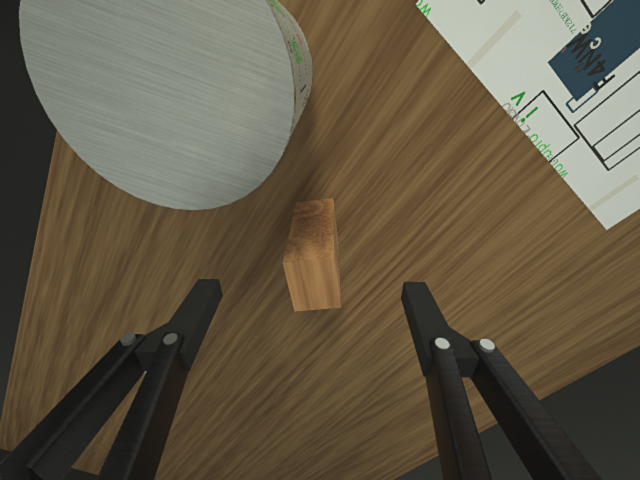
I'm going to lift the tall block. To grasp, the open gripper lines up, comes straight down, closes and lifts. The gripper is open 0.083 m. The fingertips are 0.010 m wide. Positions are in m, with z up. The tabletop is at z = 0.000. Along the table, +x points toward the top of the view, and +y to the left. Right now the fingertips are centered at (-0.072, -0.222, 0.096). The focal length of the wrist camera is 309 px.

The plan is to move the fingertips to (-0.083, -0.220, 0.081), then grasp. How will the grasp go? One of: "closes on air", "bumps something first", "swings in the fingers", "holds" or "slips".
closes on air

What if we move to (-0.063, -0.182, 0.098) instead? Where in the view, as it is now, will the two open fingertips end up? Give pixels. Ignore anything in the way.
(128, 273) and (314, 276)

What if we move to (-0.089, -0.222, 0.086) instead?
(232, 300) and (393, 303)

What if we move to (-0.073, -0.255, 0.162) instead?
(268, 445) and (571, 454)

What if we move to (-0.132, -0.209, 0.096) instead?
(216, 370) and (364, 373)

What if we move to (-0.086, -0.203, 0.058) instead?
(213, 264) and (353, 266)

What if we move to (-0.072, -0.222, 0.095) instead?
(221, 288) and (401, 290)

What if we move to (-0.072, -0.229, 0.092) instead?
(239, 282) and (416, 284)
